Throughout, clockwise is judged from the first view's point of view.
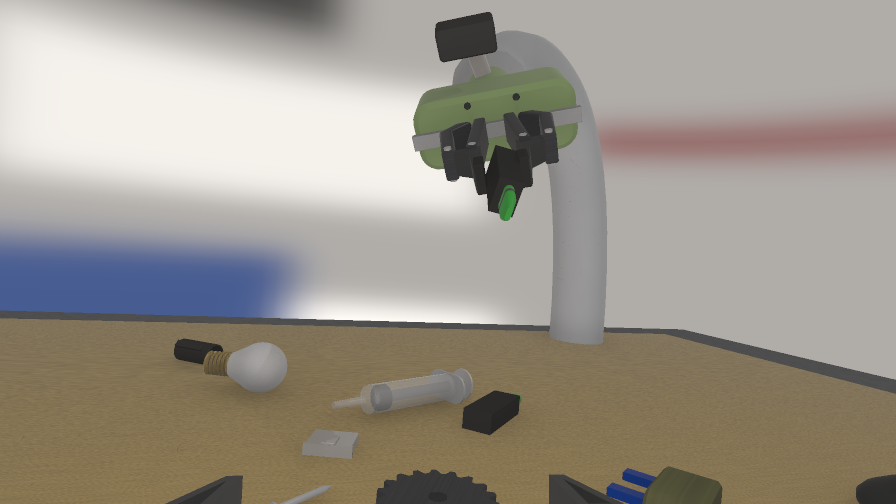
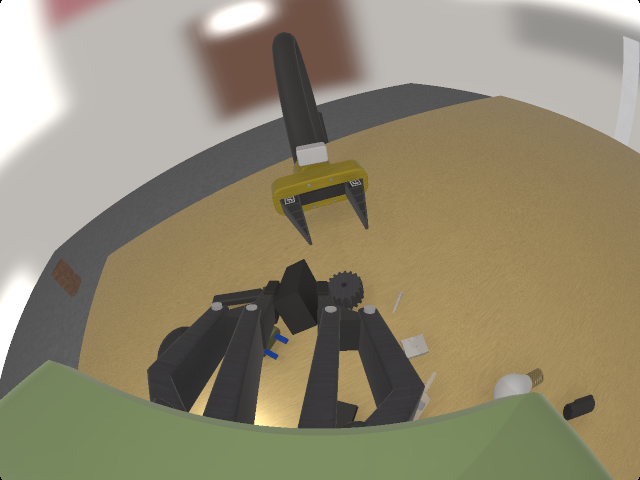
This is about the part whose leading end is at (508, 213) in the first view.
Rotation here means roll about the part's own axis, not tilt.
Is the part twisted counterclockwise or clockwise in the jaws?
Clockwise
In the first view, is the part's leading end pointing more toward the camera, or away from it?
Toward
